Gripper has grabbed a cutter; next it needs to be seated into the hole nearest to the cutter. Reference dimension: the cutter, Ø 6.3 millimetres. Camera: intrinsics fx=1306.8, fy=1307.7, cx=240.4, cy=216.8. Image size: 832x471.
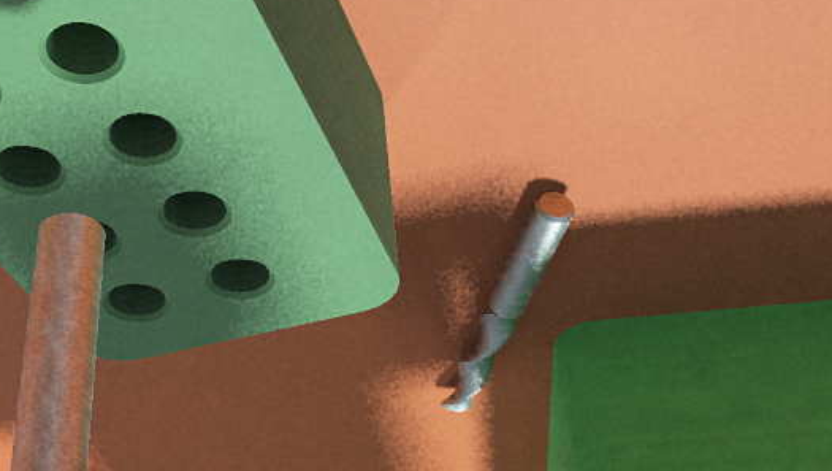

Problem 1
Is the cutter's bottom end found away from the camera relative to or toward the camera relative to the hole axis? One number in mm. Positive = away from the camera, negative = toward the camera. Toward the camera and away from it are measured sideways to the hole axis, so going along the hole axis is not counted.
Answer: 1.3

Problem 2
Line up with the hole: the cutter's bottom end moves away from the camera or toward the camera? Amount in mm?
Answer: toward, 1.3 mm

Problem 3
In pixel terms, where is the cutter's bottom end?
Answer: [72, 228]

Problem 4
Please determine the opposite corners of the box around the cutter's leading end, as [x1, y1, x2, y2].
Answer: [46, 211, 98, 243]

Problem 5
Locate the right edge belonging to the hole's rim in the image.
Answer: [118, 58]

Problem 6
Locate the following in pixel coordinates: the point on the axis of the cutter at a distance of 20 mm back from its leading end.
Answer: [54, 413]

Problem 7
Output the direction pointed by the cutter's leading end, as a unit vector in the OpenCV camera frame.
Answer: [0.00, -0.79, 0.61]

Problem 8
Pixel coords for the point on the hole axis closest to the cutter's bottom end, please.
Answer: [64, 219]

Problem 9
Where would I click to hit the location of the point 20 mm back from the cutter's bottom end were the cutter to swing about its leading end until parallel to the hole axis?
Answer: [54, 413]

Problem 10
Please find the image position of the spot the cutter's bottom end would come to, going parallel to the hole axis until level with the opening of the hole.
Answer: [88, 63]

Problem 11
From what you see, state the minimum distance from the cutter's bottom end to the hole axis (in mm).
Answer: 1.5 mm
